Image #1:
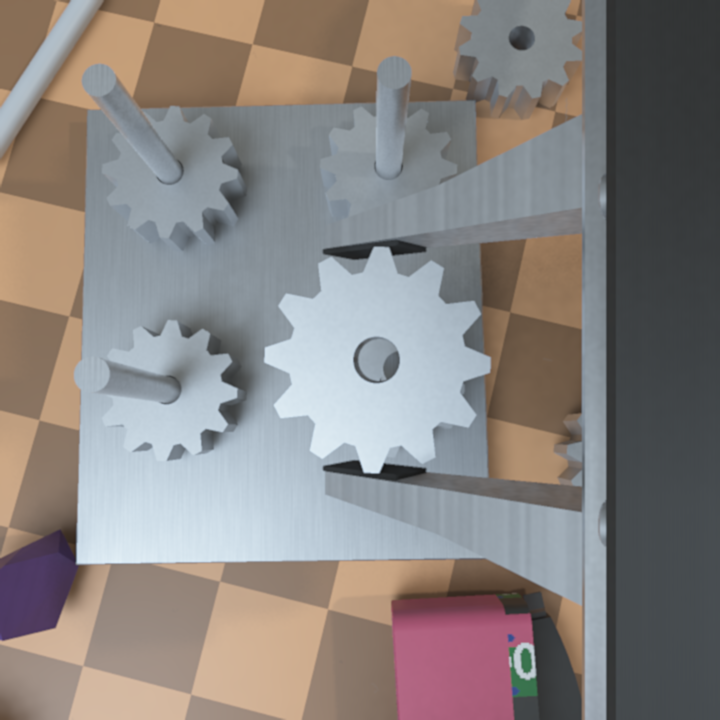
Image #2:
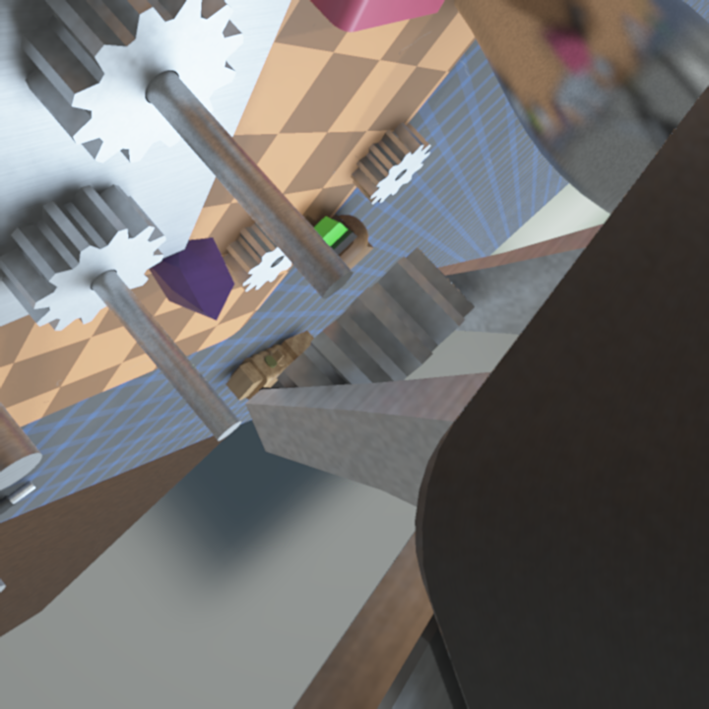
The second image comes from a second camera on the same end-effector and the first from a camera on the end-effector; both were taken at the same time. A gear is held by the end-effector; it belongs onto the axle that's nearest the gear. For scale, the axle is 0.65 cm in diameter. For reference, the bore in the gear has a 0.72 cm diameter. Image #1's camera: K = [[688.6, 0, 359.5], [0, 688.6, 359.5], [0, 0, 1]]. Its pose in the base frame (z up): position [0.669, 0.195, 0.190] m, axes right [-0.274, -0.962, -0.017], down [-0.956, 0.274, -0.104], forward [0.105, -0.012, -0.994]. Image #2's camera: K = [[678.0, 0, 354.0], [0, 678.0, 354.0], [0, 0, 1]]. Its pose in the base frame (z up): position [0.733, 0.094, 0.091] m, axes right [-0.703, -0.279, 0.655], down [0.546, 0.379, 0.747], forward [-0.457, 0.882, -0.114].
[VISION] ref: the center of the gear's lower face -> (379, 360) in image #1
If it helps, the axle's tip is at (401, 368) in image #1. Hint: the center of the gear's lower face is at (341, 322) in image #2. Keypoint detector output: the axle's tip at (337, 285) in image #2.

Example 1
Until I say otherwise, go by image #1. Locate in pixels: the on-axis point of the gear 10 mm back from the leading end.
(377, 360)

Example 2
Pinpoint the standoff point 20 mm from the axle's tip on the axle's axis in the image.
(406, 356)

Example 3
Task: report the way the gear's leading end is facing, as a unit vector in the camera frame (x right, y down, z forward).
[0.06, 0.00, 1.00]

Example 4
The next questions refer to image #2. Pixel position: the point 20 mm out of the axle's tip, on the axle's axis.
(420, 378)

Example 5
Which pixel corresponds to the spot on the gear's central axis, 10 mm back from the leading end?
(383, 366)

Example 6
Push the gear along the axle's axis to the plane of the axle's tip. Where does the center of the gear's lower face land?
(323, 301)

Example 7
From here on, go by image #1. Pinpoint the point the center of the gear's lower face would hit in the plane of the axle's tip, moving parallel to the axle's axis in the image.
(379, 362)

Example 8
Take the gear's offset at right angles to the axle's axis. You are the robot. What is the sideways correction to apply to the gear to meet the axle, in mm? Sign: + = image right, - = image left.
+3.9 mm

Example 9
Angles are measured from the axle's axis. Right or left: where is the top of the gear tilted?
left

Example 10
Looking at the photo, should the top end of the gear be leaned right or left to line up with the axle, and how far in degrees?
Right, 3°

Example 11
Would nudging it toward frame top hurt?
Yes

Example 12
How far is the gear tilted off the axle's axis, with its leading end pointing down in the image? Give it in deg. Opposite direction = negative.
-6
